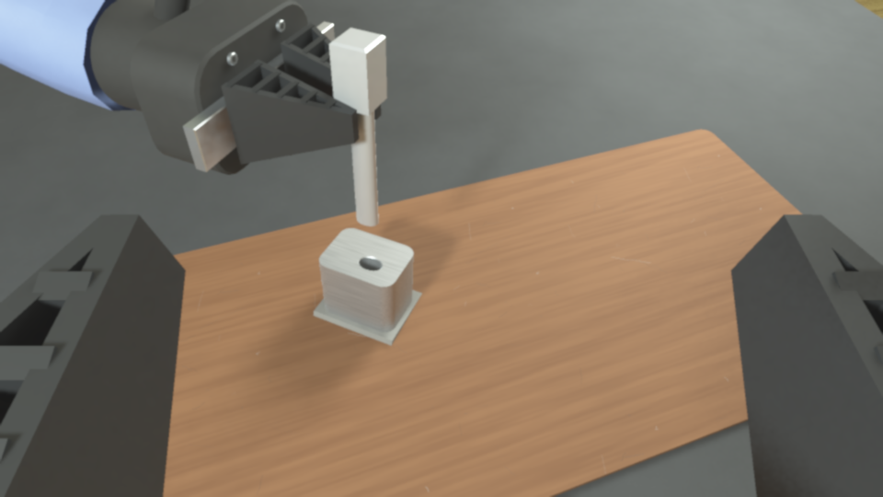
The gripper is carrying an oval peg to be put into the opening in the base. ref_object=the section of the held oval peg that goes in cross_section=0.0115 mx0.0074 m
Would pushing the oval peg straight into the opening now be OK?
Yes. It's lined up and straight, so slide it straight in.
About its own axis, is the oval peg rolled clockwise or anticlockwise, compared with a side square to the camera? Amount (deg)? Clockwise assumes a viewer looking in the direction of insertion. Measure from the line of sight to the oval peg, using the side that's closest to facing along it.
Clockwise, 31 deg
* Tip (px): (367, 221)
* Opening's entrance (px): (370, 263)
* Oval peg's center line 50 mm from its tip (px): (362, 134)
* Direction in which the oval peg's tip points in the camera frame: [-0.04, 0.73, 0.68]
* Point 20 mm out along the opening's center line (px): (369, 235)
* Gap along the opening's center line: 29.3 mm
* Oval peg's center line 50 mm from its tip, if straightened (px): (363, 134)
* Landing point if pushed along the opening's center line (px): (369, 263)
